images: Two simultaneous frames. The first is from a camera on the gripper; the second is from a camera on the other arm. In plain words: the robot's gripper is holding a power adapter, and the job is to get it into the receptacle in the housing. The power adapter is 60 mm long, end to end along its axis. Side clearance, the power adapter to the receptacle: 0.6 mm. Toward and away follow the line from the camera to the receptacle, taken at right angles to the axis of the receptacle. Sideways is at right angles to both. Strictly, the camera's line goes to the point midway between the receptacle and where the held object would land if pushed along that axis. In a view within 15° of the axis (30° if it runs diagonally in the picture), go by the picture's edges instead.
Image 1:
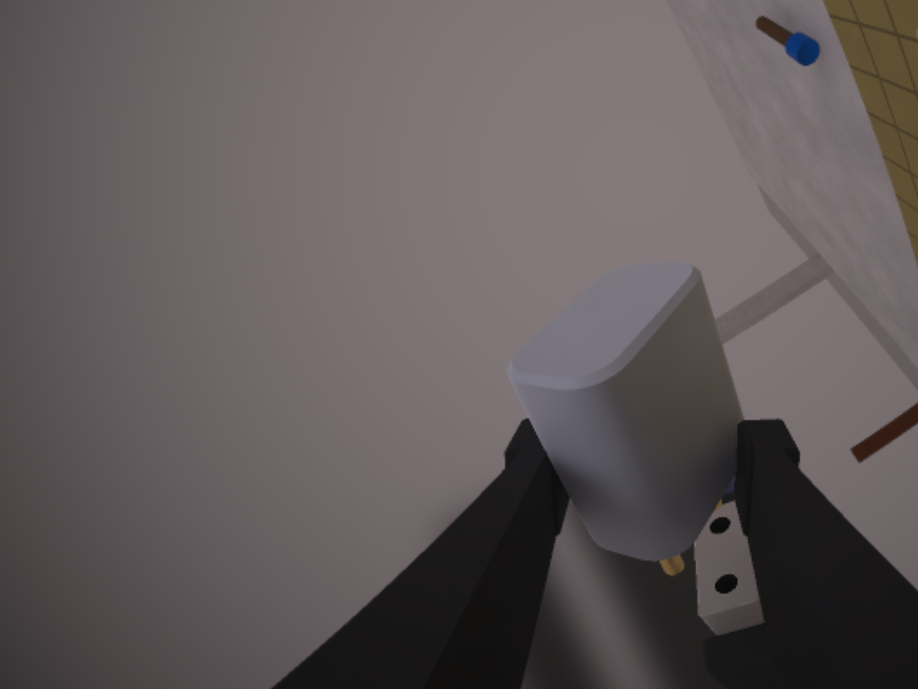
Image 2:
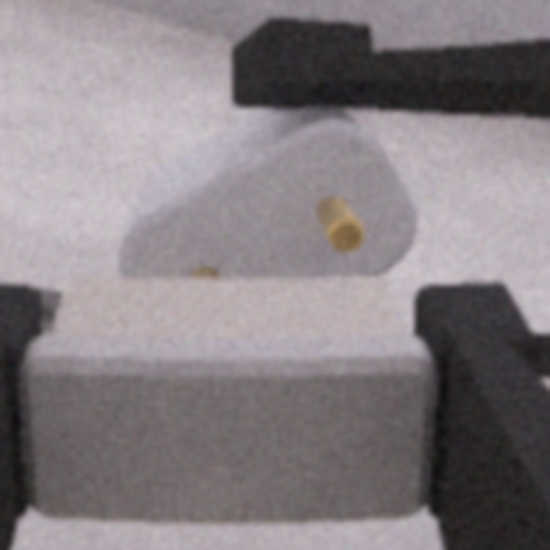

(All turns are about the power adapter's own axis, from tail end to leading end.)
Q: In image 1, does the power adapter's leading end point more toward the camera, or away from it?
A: Away

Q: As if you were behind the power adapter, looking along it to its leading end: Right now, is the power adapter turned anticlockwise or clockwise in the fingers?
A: Clockwise
